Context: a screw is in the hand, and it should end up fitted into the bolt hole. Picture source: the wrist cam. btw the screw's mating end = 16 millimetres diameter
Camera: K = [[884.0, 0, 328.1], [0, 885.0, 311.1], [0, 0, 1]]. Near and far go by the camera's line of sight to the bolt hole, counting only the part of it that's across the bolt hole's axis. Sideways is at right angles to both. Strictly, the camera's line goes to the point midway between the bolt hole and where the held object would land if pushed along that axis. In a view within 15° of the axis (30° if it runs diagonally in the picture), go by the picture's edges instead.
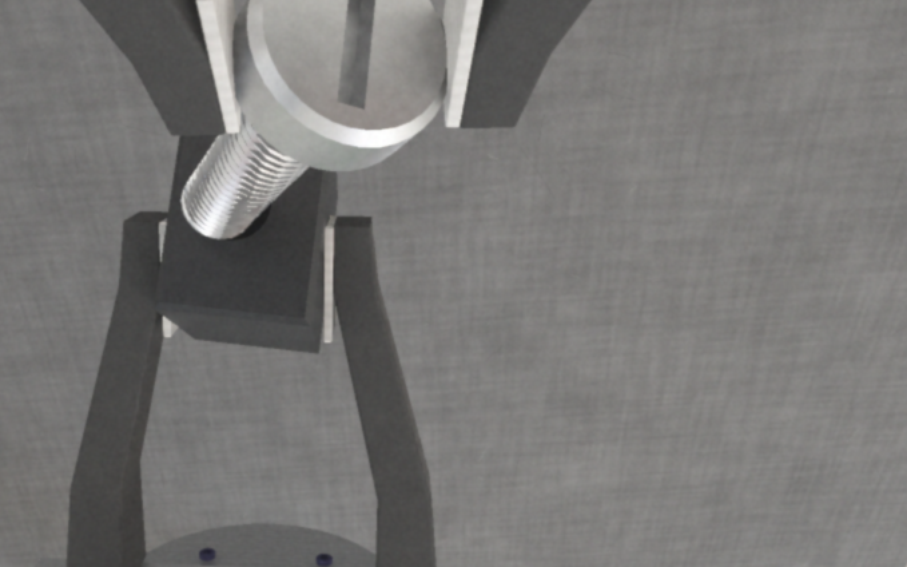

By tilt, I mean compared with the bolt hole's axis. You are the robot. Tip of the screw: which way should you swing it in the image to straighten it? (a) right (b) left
a
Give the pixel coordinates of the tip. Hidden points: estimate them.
[216, 204]
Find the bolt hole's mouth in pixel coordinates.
[232, 202]
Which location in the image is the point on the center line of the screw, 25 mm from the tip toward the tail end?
[250, 164]
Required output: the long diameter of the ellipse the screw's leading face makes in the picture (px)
69
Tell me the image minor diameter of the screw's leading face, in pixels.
62
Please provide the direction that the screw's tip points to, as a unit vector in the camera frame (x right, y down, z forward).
[-0.37, 0.19, 0.91]
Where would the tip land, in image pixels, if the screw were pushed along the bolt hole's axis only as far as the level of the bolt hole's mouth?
[218, 208]
